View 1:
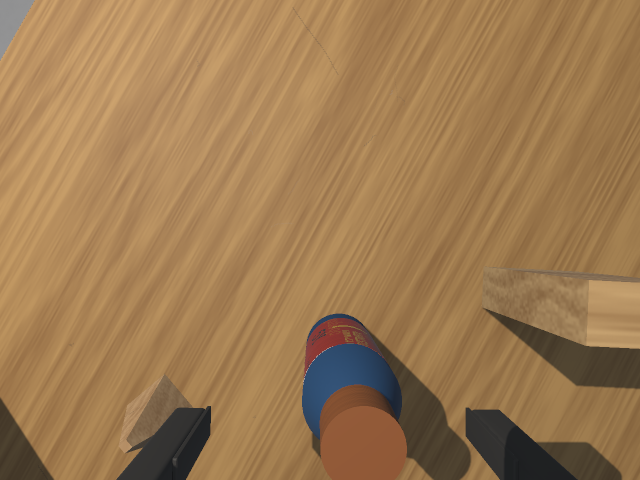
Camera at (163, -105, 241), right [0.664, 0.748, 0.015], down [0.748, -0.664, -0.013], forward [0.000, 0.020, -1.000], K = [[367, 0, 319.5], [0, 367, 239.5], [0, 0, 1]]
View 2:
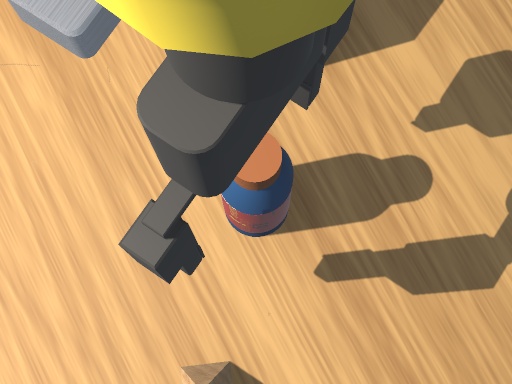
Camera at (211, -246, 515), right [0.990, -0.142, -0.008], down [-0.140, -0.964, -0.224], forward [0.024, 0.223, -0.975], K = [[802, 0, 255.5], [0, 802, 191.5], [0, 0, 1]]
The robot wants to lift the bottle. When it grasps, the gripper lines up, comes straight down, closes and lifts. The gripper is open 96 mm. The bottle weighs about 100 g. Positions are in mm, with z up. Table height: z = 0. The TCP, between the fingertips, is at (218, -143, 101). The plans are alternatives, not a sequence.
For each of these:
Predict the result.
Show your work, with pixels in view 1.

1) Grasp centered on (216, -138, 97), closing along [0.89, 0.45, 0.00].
Open fingertips: (226, 357) and (456, 447)
Their height above the table: 97 mm
Way in: clear.
The fingers overlap it by 24 mm from their tips.
Width at the pads: 32 mm
Once gripped, the pads press on it about 15° from head-on.
Weight: about 100 g
Center of mass: (345, 375), 3 mm horizontally from the middle of where it's gripped
The pads can hold that.
Answer: It's held firmly, and lifts cleanly.

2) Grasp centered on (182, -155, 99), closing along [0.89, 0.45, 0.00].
Open fingertips: (132, 322) and (366, 413)
Their height above the table: 99 mm
Way in: a finger hits the bottle at (402, 467).
Answer: A finger hits the bottle on the way in.
